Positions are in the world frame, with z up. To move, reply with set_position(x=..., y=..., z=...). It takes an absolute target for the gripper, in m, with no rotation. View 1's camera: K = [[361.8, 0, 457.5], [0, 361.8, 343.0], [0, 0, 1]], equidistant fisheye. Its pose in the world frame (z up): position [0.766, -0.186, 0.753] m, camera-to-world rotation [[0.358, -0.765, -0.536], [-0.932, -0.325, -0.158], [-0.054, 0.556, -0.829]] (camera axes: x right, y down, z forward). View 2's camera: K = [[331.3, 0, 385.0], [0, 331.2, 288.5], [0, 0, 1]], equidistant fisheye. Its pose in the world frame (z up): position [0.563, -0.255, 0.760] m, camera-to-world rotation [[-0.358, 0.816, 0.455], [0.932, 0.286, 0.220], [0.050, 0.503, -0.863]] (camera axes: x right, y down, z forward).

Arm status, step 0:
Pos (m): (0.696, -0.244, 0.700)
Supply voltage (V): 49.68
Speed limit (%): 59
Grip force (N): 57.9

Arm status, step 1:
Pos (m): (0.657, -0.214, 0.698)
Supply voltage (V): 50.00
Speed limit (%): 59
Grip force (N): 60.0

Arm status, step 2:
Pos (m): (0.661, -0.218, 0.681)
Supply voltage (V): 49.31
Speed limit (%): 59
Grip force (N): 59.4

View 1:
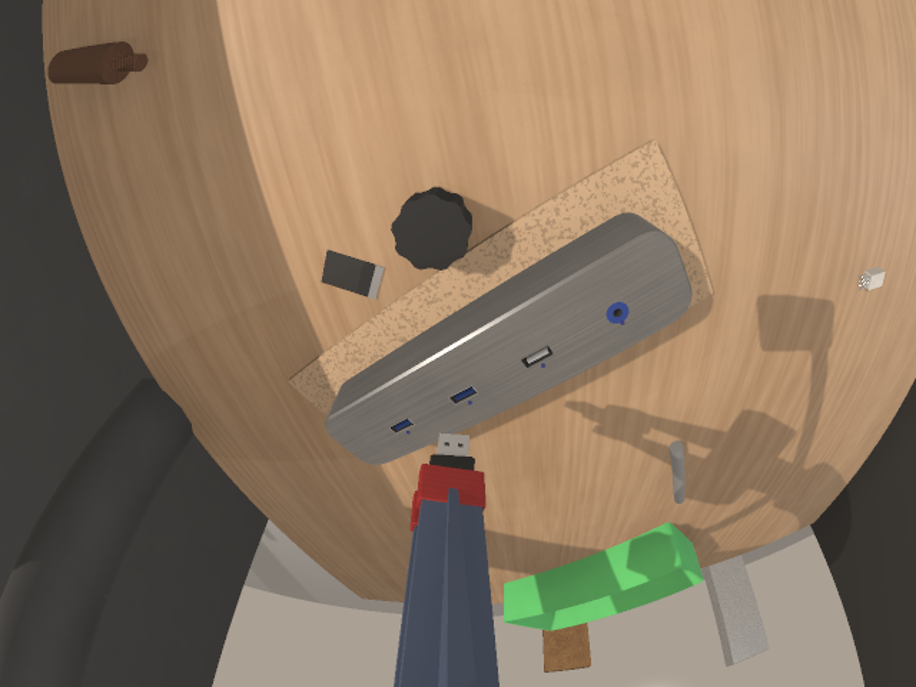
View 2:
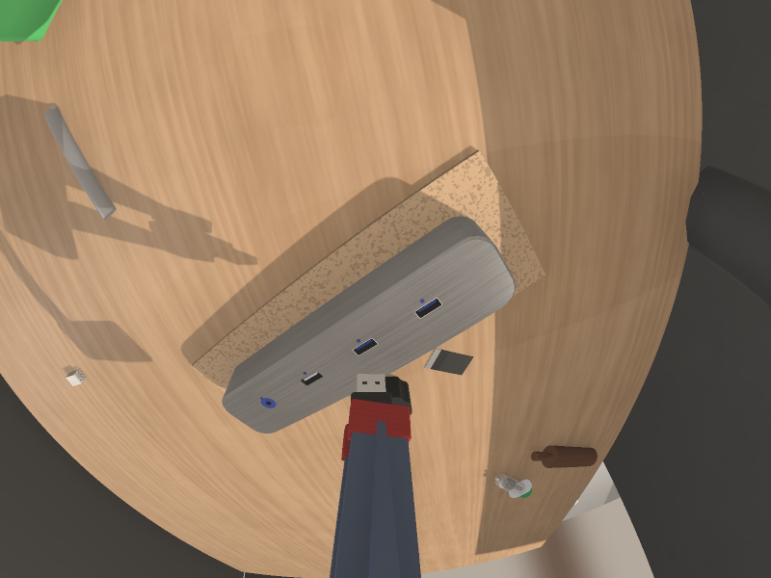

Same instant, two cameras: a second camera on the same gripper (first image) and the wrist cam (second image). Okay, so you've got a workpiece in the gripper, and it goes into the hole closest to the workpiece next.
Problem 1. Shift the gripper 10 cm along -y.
set_position(x=0.661, y=-0.318, z=0.681)
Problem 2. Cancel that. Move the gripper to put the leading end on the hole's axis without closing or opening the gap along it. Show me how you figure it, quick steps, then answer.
Now at (0.661, -0.218, 0.681)
Move by (0.003, -0.002, 0.000)
x: 0.661 + 0.003 = 0.664
y: -0.218 - 0.002 = -0.220
z: 0.681 + 0.000 = 0.681
=> set_position(x=0.664, y=-0.220, z=0.681)
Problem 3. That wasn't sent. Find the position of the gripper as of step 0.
(0.696, -0.244, 0.700)
